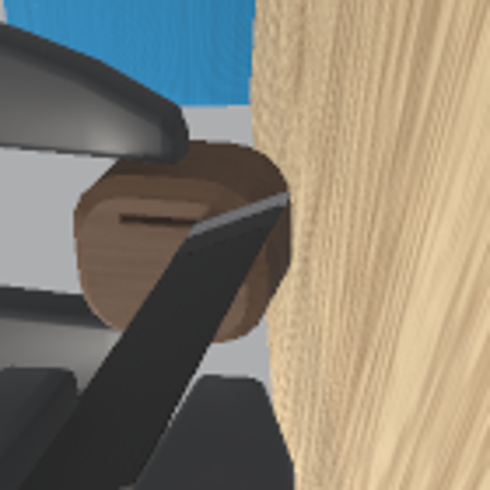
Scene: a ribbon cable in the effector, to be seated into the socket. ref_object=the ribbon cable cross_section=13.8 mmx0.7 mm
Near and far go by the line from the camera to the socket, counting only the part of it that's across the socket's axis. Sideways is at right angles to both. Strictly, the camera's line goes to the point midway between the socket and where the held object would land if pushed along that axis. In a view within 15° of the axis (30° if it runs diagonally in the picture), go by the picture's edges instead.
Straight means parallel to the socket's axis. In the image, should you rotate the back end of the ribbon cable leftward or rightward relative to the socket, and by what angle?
Leftward, 2°
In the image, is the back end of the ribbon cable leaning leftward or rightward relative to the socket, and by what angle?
Rightward, 2°
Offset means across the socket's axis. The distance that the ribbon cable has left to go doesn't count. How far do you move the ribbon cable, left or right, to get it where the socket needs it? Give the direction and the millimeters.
6 mm left
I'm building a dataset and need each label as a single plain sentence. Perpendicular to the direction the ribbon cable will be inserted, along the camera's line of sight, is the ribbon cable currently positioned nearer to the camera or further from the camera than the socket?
It is positioned nearer to the camera.
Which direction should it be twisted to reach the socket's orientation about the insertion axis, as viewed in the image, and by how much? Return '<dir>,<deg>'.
clockwise,24
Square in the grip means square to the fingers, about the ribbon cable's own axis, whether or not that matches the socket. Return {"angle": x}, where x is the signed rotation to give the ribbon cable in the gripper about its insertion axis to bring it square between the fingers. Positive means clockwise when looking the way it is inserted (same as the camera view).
{"angle": 22}
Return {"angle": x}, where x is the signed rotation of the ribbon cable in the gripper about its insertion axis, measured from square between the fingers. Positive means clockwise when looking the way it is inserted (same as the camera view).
{"angle": -22}
